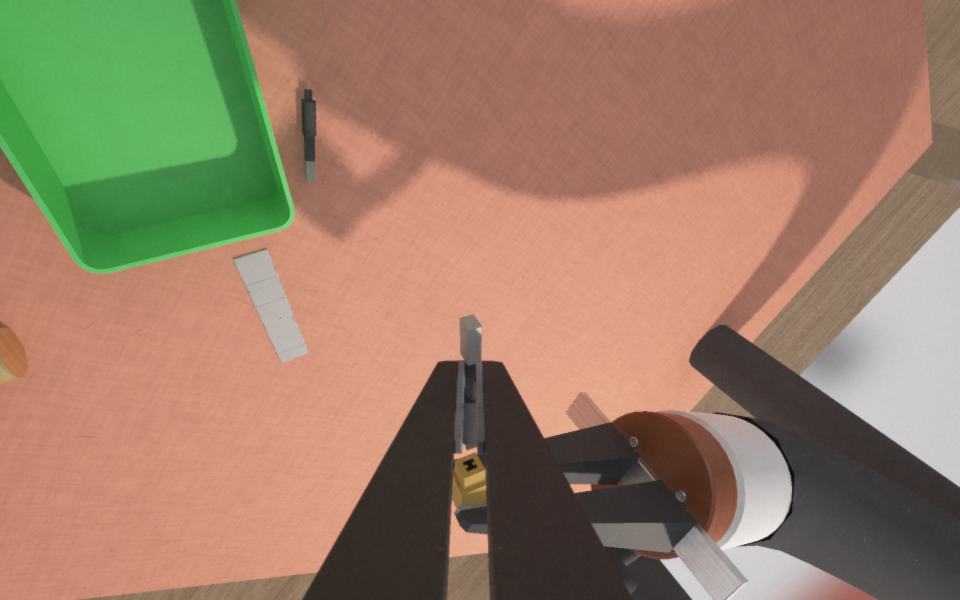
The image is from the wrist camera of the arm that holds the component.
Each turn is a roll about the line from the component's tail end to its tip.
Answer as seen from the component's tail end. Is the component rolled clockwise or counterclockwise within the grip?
Counterclockwise
